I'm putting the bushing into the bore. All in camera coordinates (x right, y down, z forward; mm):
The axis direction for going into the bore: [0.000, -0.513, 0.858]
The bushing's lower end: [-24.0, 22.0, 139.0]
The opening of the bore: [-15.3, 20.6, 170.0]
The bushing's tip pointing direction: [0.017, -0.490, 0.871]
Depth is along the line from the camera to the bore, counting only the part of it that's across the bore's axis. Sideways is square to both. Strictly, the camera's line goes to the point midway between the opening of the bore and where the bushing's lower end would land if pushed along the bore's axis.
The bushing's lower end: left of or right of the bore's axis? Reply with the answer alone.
Left
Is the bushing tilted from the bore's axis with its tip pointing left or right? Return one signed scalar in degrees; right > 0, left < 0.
1.3
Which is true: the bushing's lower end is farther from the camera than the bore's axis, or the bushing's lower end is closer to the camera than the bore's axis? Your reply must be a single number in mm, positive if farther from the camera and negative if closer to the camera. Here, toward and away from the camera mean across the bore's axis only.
-12.7
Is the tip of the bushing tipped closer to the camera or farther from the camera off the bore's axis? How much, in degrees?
Farther, 1.3°
